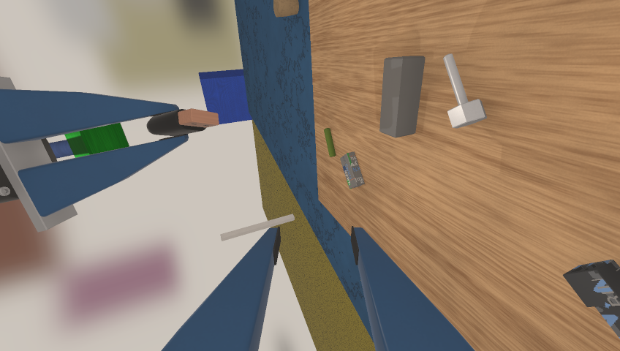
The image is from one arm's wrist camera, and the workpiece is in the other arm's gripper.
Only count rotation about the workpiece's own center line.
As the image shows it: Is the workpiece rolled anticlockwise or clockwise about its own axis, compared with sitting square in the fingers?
clockwise
